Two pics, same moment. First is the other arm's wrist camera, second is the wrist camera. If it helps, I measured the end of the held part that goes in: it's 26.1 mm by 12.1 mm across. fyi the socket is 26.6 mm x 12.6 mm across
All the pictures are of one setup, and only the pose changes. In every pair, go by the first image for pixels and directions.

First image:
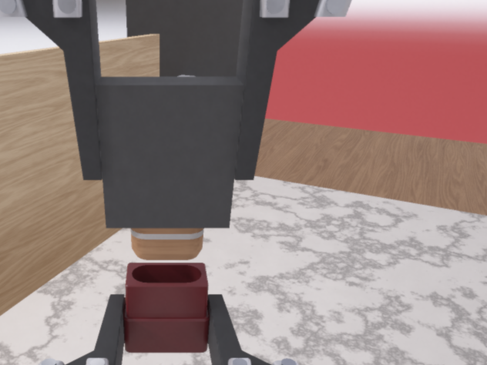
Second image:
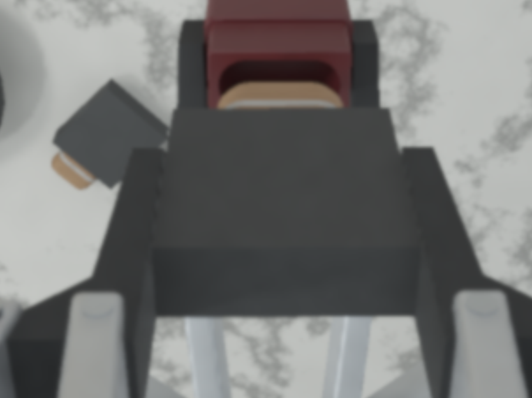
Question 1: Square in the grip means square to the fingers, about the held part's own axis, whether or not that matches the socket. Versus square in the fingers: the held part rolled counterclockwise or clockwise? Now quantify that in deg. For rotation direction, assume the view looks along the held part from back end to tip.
0°

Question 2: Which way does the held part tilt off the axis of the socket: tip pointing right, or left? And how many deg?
0°

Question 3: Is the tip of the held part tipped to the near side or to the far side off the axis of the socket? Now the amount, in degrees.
0°

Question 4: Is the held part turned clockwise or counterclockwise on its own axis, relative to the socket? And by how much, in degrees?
0°

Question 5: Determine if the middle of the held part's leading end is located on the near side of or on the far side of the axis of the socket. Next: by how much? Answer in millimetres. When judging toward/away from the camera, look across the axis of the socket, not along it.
0.0 mm

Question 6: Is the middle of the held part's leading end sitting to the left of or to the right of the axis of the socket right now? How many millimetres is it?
0.0 mm

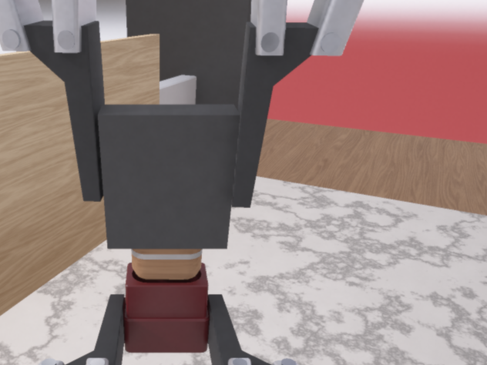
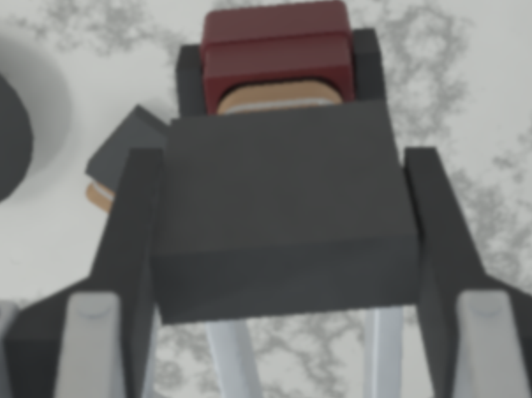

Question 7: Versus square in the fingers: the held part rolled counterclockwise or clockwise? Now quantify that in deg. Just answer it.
counterclockwise, 6°

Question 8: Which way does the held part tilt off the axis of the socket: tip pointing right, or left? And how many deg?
0°

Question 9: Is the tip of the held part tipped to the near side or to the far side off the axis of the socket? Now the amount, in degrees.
0°

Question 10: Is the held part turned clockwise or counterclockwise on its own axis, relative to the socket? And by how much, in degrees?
0°

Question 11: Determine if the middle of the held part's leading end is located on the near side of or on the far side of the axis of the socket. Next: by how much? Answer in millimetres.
near side, 0.1 mm

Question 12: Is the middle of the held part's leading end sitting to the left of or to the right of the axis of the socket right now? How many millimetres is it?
left, 0.1 mm

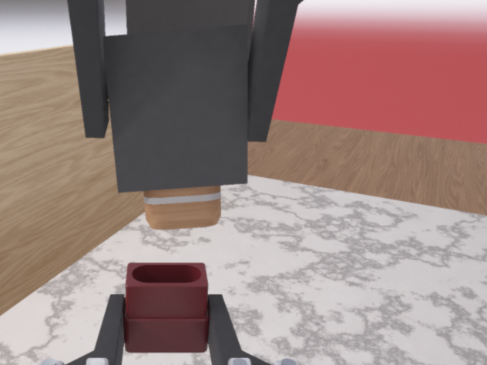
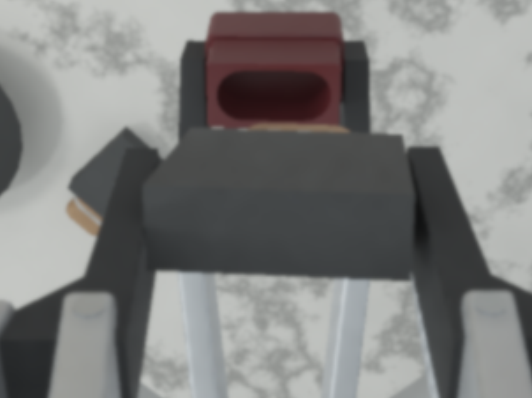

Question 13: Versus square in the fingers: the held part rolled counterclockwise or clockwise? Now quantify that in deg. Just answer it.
clockwise, 1°

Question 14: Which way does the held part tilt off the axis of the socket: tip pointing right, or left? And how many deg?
right, 5°

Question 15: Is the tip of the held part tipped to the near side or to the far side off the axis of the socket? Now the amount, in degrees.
near side, 13°

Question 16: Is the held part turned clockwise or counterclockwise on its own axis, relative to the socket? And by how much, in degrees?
0°

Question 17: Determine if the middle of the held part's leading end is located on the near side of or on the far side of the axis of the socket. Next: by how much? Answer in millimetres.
near side, 2.6 mm

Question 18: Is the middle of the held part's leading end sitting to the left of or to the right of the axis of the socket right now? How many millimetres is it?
right, 5.8 mm

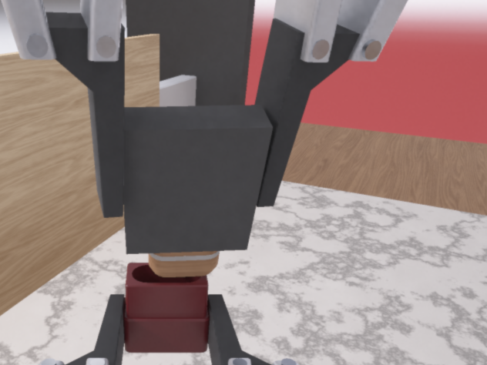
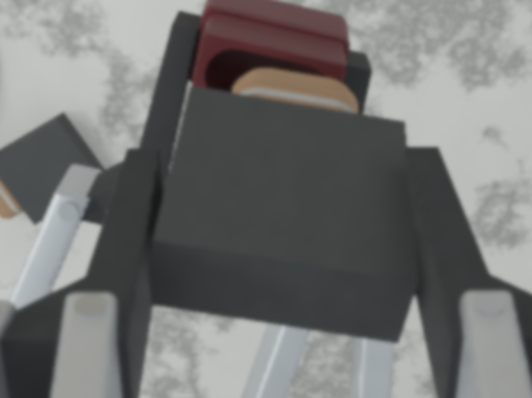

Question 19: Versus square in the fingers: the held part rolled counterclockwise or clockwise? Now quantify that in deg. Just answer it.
clockwise, 9°

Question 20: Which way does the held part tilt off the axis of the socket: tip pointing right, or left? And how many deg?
left, 1°

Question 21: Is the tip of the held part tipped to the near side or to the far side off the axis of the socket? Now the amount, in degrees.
far side, 12°

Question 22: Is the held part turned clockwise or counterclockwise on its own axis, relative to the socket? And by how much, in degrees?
counterclockwise, 4°

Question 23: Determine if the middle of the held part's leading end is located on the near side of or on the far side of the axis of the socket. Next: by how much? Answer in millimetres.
far side, 0.5 mm

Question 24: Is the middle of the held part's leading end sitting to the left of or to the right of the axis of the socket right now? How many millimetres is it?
right, 6.1 mm

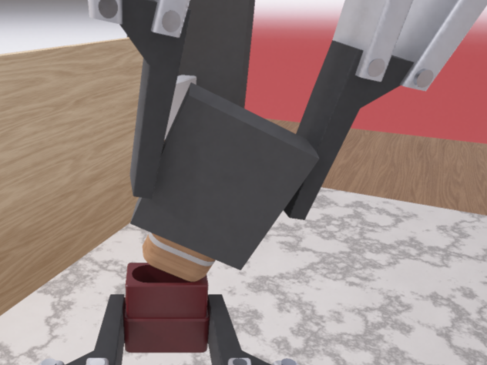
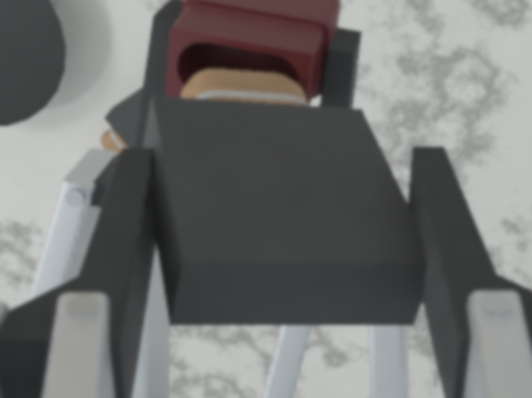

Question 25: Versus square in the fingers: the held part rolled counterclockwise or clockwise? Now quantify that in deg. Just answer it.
clockwise, 12°

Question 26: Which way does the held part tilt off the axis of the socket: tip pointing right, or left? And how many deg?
left, 23°

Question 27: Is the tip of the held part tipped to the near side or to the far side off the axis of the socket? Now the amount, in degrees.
far side, 5°

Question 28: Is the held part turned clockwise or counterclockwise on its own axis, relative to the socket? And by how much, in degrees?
clockwise, 5°

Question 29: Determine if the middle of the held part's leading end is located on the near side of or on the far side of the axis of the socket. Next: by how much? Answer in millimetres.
near side, 1.5 mm

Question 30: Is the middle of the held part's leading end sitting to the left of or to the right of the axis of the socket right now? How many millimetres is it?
right, 1.9 mm
